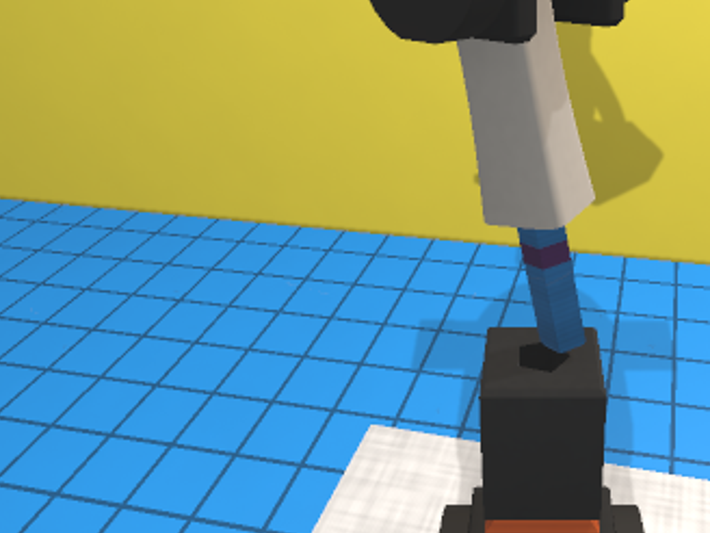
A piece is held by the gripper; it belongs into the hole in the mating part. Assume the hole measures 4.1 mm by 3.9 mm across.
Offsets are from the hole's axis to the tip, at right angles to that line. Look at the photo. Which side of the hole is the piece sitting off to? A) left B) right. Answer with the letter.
B

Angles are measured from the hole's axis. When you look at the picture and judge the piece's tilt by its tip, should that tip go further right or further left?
The tip should go further left.

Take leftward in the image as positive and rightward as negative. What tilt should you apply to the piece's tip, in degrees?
10°

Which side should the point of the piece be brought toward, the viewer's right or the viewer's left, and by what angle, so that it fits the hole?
The viewer's left, 10°
